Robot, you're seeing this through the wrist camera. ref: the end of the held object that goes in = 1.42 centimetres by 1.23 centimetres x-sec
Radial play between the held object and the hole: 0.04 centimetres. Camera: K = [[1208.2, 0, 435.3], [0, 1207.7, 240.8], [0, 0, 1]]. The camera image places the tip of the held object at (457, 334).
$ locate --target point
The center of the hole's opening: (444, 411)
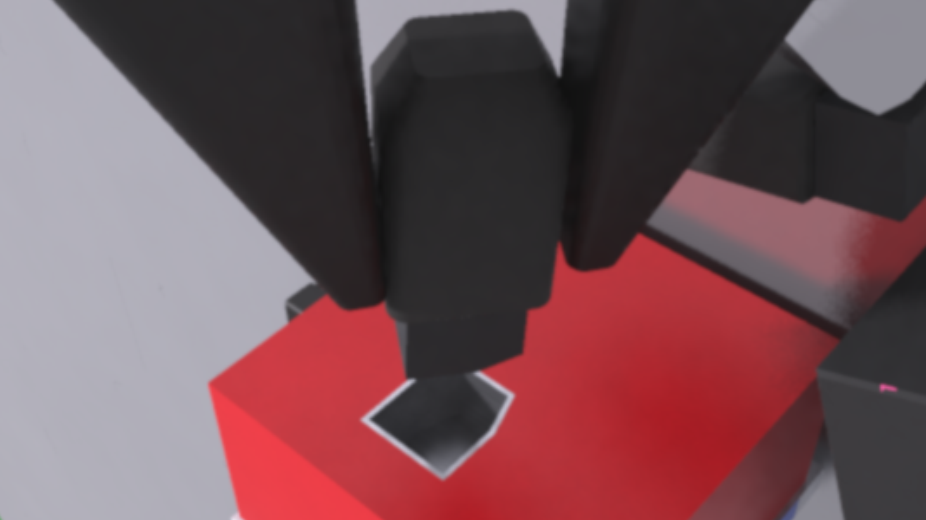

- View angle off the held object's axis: 41°

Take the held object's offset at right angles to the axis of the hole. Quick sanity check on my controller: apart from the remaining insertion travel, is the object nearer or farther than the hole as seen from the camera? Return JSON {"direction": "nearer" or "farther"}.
{"direction": "nearer"}

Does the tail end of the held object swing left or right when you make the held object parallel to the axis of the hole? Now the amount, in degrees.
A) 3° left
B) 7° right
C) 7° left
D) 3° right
A
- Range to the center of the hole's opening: 15.8 cm

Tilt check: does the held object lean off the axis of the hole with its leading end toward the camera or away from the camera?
Away

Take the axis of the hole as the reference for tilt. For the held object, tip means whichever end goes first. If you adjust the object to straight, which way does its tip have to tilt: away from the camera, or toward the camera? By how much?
Toward the camera, 3 degrees
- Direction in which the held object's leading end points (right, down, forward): [-0.02, 0.71, 0.71]
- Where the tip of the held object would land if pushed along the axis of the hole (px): (459, 423)
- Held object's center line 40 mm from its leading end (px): (472, 60)

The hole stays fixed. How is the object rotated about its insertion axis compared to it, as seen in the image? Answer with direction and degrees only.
clockwise 38 degrees

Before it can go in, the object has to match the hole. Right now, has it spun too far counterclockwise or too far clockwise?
clockwise
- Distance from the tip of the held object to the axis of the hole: 2.7 mm
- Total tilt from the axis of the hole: 4°
